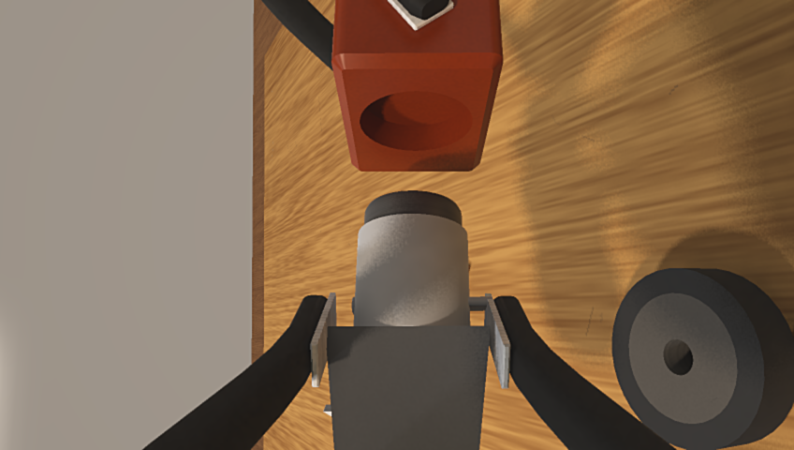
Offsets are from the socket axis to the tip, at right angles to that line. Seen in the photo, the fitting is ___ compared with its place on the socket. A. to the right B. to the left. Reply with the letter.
B
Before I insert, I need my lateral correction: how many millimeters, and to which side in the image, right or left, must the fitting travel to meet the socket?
0.7 mm, right
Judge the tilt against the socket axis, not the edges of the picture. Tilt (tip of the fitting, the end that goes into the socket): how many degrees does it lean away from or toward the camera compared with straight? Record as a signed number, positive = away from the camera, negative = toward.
2°
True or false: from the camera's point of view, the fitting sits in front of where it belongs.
False
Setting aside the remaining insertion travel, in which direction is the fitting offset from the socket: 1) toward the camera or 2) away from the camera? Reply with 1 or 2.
2
